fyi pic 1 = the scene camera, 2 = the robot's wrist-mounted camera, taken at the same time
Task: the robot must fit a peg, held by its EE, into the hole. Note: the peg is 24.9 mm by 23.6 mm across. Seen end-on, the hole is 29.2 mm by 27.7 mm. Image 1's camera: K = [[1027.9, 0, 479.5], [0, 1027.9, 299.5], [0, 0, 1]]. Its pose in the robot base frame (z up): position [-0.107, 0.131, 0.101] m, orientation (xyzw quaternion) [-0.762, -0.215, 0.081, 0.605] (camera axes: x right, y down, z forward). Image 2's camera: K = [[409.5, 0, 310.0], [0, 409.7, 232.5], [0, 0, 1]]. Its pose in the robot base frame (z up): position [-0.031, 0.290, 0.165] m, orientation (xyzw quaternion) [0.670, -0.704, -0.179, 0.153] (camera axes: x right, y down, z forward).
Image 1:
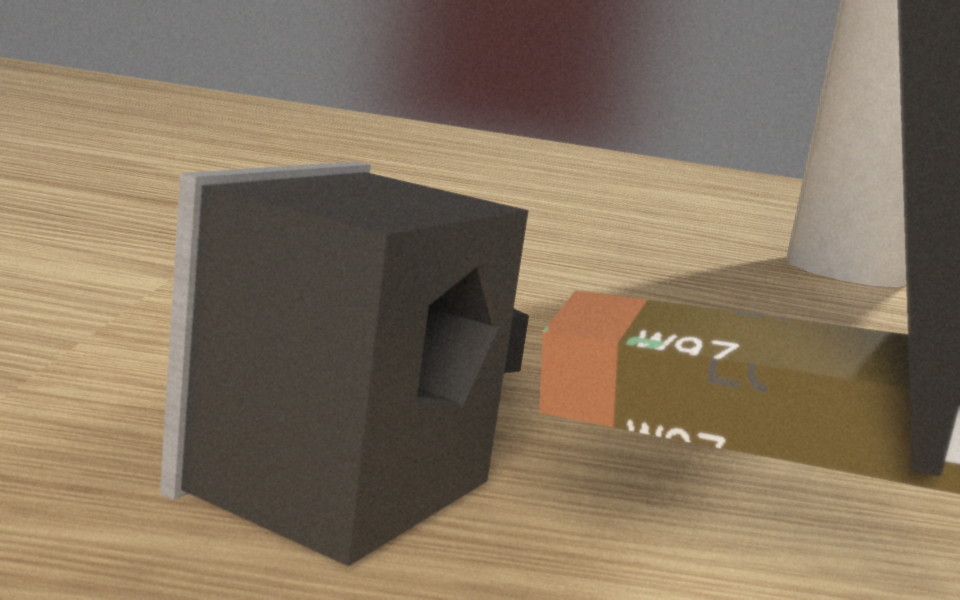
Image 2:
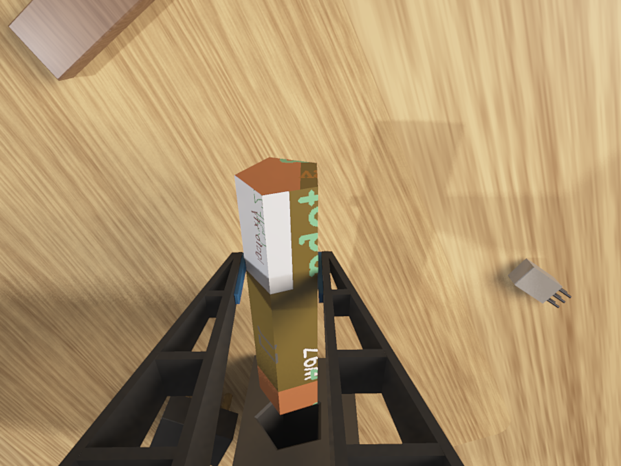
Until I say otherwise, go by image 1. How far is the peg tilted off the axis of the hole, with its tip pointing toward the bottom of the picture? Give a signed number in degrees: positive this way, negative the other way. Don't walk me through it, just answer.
7
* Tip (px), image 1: (564, 358)
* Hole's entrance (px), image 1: (459, 341)
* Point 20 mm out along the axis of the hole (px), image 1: (547, 368)
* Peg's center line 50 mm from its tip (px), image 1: (839, 403)
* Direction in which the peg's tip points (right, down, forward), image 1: [-0.88, -0.13, 0.46]
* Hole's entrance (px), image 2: (291, 418)
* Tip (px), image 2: (291, 386)
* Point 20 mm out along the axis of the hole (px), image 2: (291, 386)
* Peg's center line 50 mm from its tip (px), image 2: (286, 297)
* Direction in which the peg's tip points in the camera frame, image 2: [0.01, 0.83, 0.56]
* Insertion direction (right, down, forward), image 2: [-0.03, 0.89, 0.46]
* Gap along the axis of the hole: 23.2 mm
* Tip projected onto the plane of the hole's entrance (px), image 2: (290, 424)
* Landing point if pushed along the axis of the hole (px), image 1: (461, 326)
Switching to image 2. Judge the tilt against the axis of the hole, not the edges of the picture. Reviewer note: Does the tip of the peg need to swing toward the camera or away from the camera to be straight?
The tip needs to swing 7° toward the camera.
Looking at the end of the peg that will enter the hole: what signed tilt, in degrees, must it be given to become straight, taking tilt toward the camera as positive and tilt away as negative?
7°
